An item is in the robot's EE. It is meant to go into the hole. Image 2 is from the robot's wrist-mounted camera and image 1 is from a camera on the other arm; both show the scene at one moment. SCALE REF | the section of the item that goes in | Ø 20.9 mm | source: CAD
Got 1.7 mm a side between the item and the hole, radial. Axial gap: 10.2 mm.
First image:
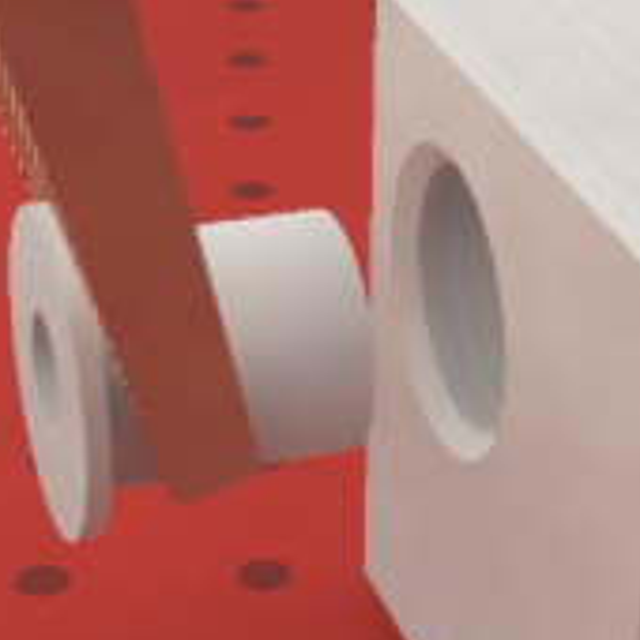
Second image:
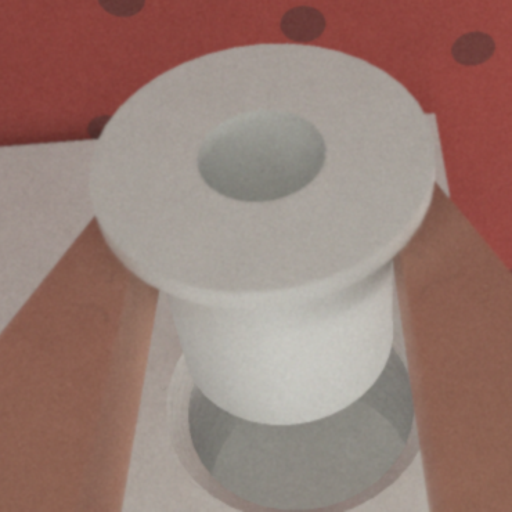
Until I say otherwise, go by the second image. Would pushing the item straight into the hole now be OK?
Yes. It's lined up and straight, so push it straight in.
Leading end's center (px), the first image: (335, 329)
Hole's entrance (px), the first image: (445, 301)
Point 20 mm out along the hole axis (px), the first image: (223, 335)
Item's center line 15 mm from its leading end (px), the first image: (165, 355)
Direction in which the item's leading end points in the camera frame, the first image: [0.92, -0.13, 0.36]
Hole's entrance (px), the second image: (299, 393)
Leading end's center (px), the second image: (287, 331)
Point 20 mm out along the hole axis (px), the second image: (282, 276)
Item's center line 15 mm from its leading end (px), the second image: (273, 233)
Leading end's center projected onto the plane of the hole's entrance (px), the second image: (295, 386)
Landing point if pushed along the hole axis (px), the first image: (446, 311)
